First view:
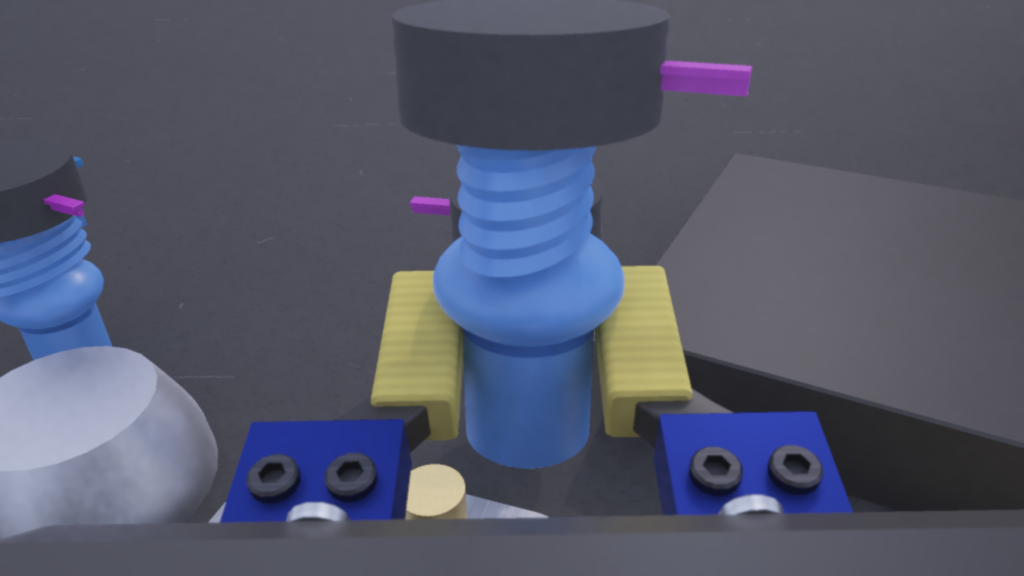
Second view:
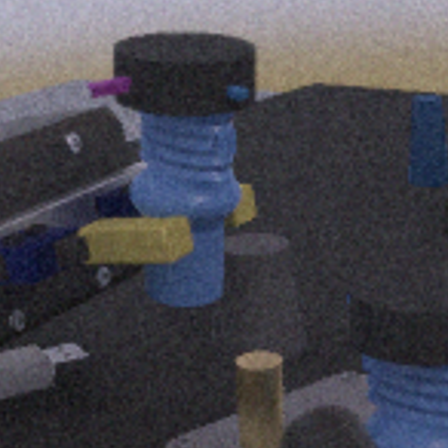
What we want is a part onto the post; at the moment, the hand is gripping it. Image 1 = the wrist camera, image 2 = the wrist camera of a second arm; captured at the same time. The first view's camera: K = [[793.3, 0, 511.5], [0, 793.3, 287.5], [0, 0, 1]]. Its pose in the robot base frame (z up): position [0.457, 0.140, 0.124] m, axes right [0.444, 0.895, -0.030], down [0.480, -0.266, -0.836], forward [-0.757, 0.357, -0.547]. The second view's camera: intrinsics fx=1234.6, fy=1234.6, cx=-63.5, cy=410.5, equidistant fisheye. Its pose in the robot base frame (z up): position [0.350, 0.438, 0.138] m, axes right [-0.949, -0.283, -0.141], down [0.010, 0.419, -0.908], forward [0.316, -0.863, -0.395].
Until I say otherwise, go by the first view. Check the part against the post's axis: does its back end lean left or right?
right

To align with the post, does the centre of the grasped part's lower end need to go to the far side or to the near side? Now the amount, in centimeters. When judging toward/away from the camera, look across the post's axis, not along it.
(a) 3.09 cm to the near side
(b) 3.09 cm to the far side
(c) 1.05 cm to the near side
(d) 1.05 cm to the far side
d

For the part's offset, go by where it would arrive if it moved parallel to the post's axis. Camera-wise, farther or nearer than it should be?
Nearer

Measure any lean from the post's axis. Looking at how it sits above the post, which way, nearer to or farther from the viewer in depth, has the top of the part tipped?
Away from the viewer

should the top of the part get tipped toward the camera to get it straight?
yes
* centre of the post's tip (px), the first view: (431, 489)
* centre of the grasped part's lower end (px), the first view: (527, 430)
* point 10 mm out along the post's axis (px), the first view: (425, 445)
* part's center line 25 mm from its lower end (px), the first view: (528, 269)
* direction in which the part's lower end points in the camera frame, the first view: [0.00, 0.89, 0.45]
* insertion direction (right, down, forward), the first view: [0.03, 0.84, 0.55]
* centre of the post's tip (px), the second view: (258, 360)
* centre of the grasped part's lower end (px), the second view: (184, 291)
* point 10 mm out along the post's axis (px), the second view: (256, 320)
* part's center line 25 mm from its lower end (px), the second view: (185, 186)
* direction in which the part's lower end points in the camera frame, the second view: [0.07, 0.87, 0.49]
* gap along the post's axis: 2.13 cm
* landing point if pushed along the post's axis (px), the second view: (190, 379)
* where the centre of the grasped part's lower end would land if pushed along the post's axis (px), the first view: (530, 531)
